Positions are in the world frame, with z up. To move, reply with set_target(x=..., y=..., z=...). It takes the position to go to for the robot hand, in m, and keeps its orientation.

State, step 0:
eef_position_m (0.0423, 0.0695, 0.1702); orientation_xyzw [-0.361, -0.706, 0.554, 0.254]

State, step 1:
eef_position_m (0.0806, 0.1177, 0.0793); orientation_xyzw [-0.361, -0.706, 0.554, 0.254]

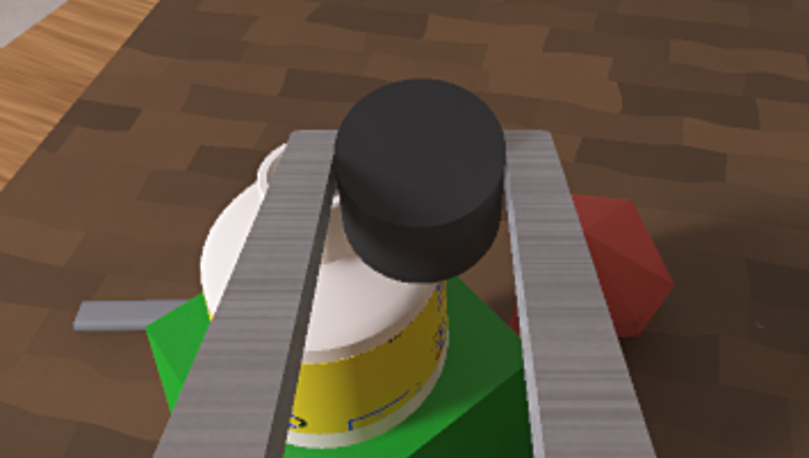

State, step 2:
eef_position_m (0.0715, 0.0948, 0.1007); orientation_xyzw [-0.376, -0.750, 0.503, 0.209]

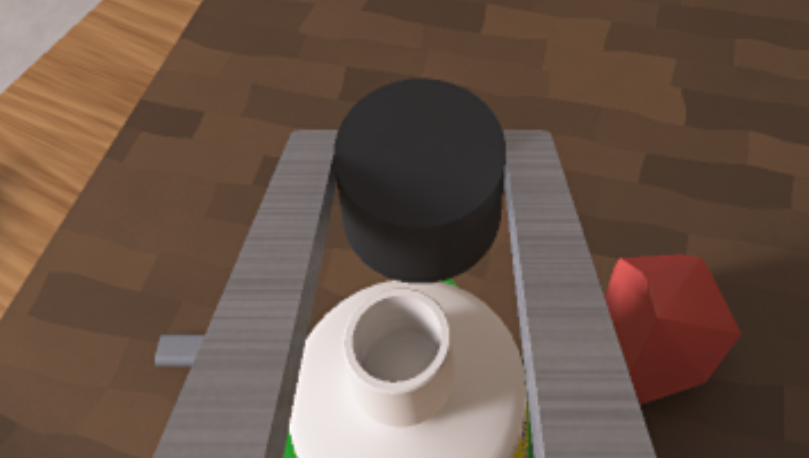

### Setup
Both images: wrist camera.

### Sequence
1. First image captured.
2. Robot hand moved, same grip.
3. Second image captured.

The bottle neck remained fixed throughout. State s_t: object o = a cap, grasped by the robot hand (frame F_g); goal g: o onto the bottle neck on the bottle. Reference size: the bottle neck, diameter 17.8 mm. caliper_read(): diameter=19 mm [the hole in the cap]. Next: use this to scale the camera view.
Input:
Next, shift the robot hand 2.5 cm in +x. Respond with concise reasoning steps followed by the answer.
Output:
Now at (0.0715, 0.0948, 0.1007)
Move by (0.0250, 0.0000, 0.0000)
x: 0.0715 + 0.0250 = 0.0965
y: 0.0948 + 0.0000 = 0.0948
z: 0.1007 + 0.0000 = 0.1007
Final answer: set_target(x=0.0965, y=0.0948, z=0.1007)
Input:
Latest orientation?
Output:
[-0.376, -0.750, 0.503, 0.209]
